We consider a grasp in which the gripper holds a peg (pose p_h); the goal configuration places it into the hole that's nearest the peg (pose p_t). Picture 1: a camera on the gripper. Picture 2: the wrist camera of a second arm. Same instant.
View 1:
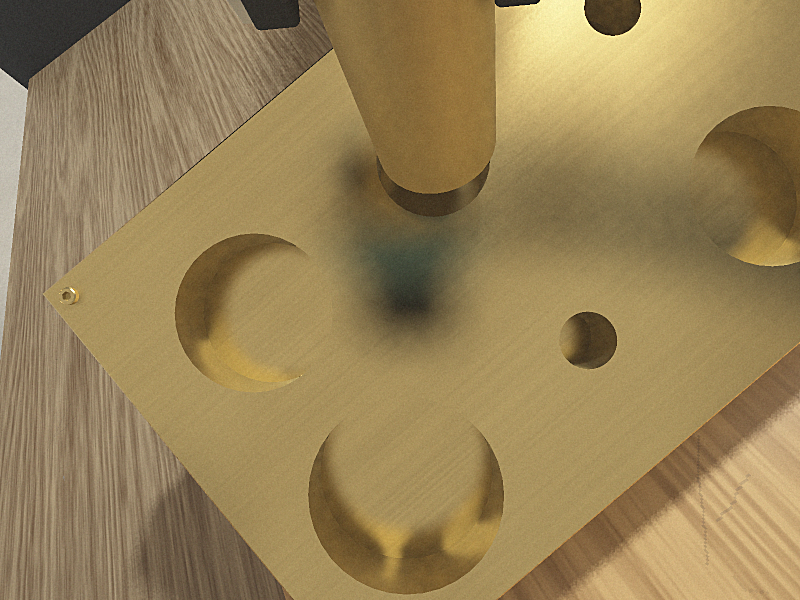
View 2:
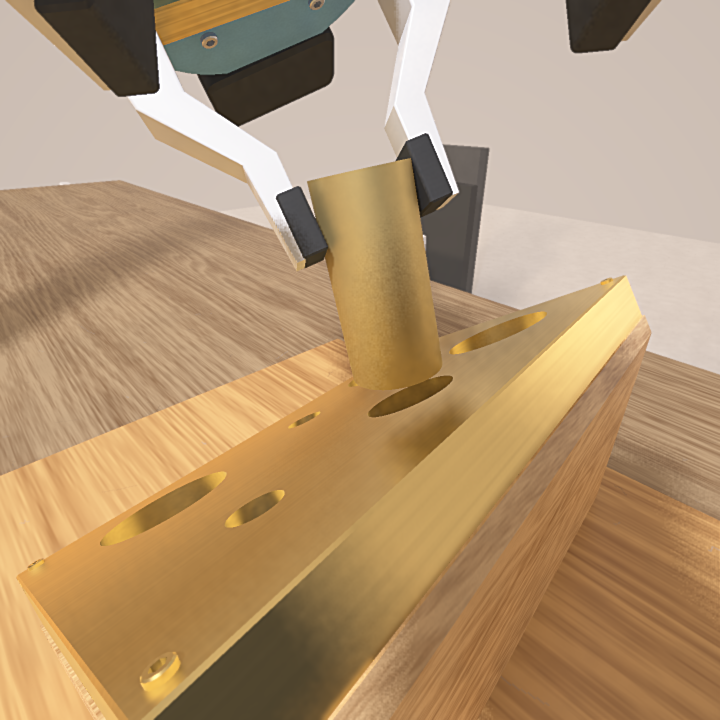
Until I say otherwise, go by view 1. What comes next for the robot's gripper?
Tilt the peg's rear end 13 degrees to the right and 15 degrees nearer to the camera, pivoting on its leading end. Move the peg 1.2 mm nearer to the camera. Then push it straight in.
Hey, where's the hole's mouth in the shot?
(433, 160)
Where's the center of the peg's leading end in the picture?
(435, 141)
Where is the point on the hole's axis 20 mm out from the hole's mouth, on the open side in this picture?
(438, 128)
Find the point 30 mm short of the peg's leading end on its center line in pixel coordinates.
(413, 29)
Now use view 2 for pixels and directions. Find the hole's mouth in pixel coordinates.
(409, 395)
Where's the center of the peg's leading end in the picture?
(397, 368)
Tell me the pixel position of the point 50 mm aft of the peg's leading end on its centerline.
(364, 197)
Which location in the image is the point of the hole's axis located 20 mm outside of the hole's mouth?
(382, 336)
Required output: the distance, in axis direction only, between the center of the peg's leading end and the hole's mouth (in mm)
9.3 mm
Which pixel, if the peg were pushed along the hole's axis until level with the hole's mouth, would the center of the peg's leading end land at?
(409, 396)
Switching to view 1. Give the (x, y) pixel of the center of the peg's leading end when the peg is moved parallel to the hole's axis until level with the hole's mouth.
(433, 155)
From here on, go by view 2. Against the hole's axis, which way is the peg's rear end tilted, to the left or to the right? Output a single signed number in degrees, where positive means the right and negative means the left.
12
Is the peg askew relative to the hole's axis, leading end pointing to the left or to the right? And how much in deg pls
Left, 12 degrees
